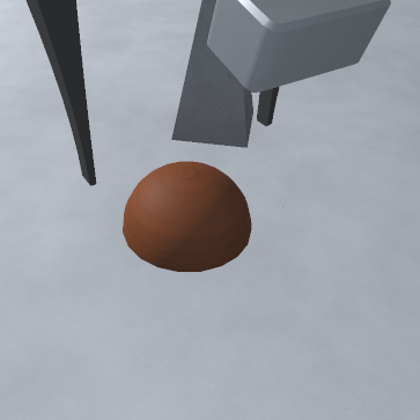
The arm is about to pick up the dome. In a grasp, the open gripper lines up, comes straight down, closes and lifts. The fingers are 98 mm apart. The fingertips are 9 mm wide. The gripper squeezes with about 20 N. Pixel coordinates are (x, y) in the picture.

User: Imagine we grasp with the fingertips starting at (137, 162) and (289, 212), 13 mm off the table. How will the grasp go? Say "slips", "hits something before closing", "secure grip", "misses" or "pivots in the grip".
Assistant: slips
